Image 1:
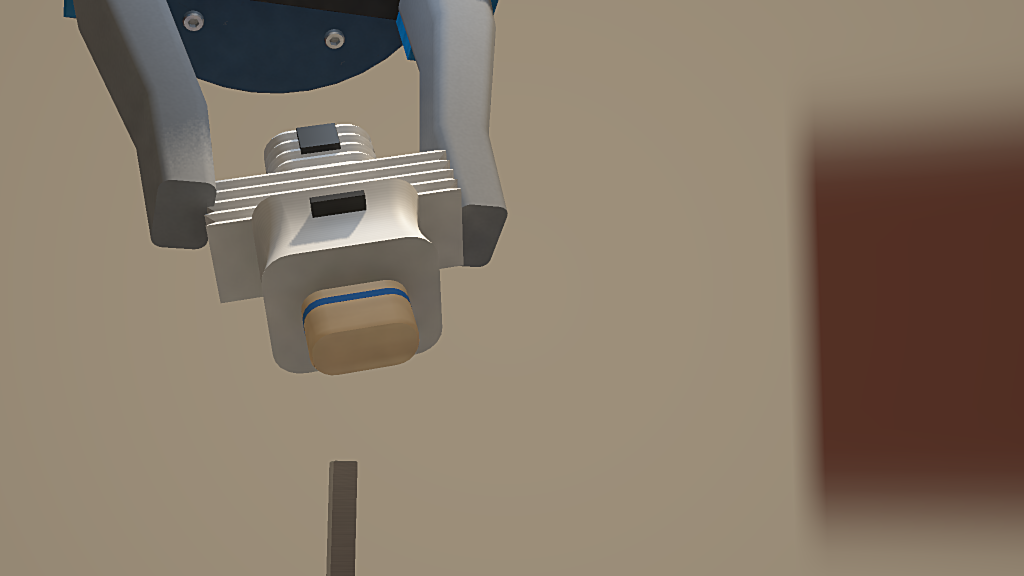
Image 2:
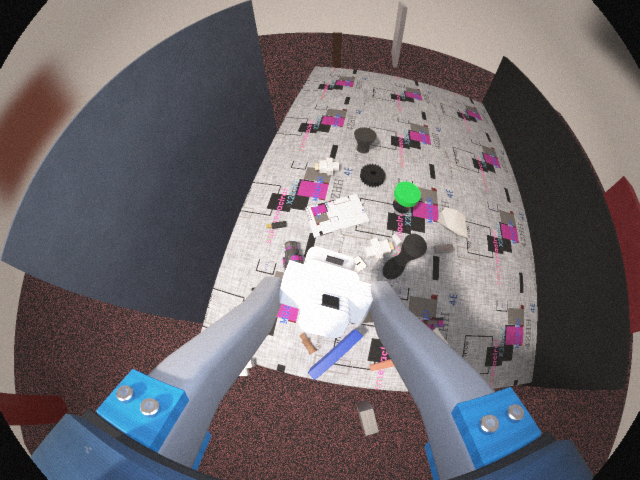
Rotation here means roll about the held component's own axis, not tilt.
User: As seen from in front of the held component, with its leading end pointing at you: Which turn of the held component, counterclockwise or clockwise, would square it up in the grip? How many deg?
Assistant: clockwise, 16°
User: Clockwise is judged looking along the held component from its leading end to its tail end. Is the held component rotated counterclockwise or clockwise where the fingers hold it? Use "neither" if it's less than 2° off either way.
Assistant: counterclockwise
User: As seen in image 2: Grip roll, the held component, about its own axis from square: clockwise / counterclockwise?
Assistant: clockwise
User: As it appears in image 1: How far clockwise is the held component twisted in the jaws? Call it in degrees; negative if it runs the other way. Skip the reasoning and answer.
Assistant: -16
